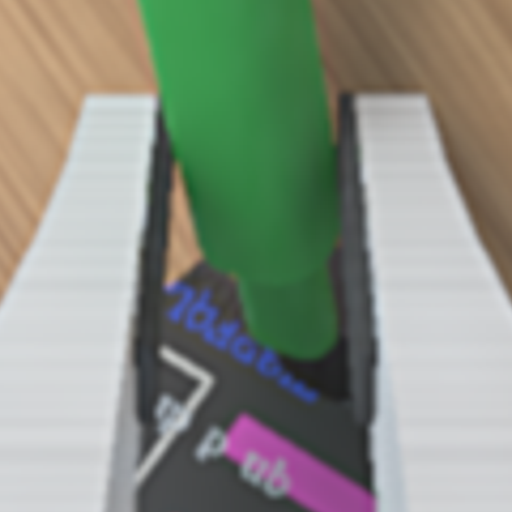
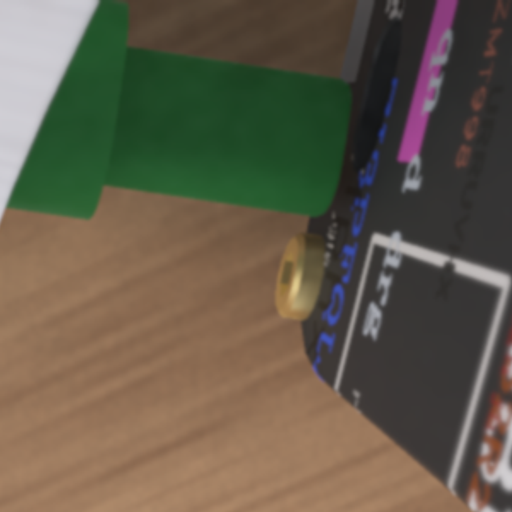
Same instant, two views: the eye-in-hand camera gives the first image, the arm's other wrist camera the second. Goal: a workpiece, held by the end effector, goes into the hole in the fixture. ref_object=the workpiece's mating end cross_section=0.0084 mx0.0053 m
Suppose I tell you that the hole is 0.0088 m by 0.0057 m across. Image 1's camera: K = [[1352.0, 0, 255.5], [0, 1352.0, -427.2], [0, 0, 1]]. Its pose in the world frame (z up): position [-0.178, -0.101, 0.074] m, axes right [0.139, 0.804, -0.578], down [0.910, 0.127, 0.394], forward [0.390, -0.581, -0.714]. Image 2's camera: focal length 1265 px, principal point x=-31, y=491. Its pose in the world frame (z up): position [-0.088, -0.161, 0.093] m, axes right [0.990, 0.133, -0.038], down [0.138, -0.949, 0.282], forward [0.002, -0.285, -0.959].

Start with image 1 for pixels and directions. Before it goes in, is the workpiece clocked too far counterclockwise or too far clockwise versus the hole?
counterclockwise

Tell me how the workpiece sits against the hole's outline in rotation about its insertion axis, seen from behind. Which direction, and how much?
Counterclockwise, 12.1 degrees

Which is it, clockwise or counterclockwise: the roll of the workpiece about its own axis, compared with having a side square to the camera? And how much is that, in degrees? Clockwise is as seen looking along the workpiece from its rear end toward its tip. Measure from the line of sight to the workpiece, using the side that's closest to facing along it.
clockwise, 32.7°

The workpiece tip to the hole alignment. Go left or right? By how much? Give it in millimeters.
right, 3 mm

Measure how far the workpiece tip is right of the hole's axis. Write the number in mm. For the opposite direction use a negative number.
-3

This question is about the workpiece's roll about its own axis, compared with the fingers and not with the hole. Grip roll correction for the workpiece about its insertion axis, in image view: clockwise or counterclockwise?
counterclockwise

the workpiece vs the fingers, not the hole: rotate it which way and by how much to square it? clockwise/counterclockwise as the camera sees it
counterclockwise, 23.4°

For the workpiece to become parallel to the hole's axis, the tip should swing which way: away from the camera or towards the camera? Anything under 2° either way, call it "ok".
ok

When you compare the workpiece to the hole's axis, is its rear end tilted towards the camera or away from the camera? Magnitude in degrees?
towards, 0.7°

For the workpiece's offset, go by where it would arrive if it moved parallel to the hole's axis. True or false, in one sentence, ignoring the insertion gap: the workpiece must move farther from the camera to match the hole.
False, it must not move farther from the camera.

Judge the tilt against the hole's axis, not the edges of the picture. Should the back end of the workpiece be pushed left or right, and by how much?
Right, 1.9°

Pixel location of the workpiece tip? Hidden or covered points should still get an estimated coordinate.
x=293, y=327

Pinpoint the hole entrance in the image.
x=327, y=360

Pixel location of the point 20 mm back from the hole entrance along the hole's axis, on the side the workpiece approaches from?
x=303, y=198

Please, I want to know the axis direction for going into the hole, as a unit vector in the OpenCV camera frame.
[0.12, 0.91, 0.40]

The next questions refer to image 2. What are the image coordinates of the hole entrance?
x=375, y=95

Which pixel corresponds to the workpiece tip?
x=332, y=149

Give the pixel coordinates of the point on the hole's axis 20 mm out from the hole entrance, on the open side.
x=50, y=41

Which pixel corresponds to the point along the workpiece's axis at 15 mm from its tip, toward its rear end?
x=91, y=113

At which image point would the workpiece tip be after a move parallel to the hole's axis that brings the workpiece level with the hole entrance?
x=361, y=154

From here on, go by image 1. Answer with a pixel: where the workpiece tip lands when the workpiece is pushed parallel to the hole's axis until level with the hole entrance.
x=295, y=341
